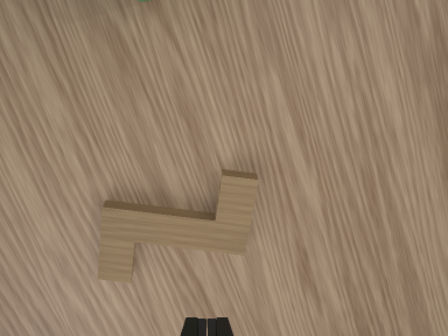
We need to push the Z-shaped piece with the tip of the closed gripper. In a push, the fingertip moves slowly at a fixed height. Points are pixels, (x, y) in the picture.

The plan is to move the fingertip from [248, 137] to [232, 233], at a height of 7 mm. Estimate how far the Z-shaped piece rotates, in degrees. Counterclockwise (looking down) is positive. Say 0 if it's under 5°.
-25
